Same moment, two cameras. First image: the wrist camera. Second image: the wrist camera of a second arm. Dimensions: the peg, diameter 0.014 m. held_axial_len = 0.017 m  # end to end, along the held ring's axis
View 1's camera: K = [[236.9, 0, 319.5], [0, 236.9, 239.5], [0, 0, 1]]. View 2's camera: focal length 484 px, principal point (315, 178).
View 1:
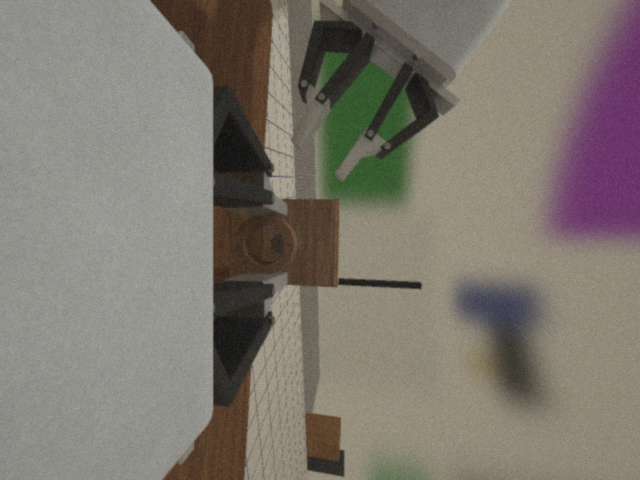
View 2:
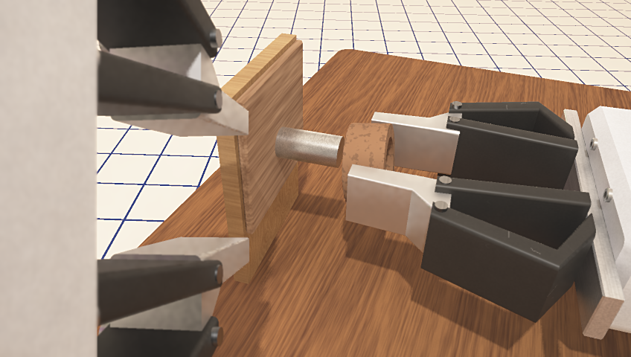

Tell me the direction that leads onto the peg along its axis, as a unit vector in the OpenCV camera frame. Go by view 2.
[-0.96, -0.18, 0.23]
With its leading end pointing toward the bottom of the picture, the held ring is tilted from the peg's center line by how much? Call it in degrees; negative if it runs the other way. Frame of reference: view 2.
7
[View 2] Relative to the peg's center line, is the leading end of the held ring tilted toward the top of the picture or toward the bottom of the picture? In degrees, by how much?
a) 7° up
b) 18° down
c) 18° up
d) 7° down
d
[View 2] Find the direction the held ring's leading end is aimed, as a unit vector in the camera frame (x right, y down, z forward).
[-0.96, -0.05, 0.27]
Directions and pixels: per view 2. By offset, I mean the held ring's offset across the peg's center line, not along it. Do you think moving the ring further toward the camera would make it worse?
No
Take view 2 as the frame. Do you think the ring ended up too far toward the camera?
No
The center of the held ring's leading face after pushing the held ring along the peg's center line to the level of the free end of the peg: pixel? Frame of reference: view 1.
(273, 243)
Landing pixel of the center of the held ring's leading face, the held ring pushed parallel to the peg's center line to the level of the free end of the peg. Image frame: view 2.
(340, 162)
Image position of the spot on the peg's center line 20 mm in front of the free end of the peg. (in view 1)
(269, 243)
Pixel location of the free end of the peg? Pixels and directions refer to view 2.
(340, 152)
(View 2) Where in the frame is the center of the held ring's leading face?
(351, 164)
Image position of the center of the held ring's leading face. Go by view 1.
(270, 243)
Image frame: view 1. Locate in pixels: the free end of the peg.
(280, 243)
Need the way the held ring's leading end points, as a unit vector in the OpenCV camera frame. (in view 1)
[0.03, -0.03, 1.00]
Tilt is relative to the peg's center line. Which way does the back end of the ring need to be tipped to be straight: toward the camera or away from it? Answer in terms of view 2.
The back end needs to be tipped away from the camera.
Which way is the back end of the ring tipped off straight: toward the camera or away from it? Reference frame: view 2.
The back end is tipped toward the camera.
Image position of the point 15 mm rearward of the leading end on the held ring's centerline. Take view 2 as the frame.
(385, 165)
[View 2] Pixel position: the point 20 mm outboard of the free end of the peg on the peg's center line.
(385, 160)
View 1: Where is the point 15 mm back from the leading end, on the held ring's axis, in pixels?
(264, 244)
